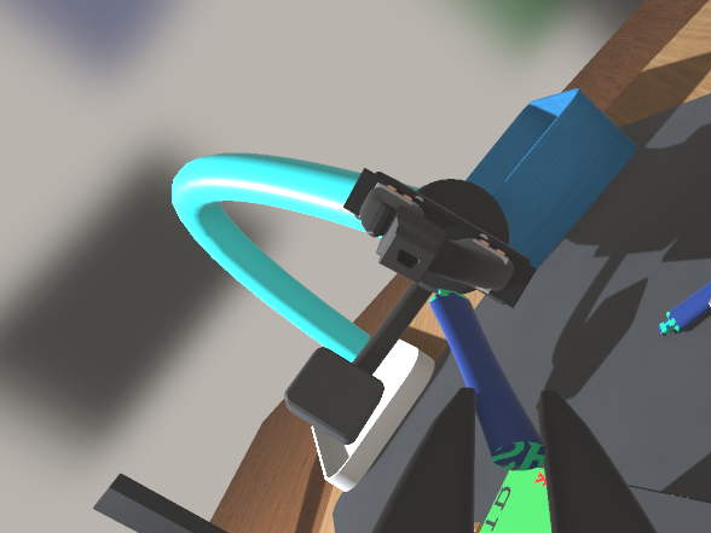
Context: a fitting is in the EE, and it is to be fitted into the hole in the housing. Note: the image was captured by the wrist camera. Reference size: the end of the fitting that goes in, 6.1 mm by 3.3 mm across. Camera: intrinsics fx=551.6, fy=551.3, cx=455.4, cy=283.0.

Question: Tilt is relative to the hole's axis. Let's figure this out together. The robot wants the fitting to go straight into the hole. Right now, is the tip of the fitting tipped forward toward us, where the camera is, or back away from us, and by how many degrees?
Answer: Forward toward us, 2 degrees.

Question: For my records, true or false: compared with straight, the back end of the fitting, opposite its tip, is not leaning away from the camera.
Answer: False

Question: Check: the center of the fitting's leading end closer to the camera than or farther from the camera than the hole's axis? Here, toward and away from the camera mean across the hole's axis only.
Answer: Farther

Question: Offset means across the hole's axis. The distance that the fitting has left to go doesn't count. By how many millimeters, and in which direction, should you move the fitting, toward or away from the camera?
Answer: 9.0 mm toward the camera

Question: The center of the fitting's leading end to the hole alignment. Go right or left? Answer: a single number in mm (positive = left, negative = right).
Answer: +13.4

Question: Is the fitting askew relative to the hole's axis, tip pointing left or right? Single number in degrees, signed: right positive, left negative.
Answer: -16

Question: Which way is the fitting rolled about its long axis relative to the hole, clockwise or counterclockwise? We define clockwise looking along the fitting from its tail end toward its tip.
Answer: Counterclockwise
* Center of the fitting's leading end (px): x=445, y=293
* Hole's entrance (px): x=406, y=259
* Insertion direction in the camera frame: [0.01, -0.43, 0.90]
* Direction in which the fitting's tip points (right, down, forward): [-0.25, -0.49, 0.84]
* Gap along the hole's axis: 1.0 mm
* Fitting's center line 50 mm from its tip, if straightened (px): x=439, y=389
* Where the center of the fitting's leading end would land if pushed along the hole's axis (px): x=445, y=292
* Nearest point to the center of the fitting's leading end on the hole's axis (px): x=406, y=261
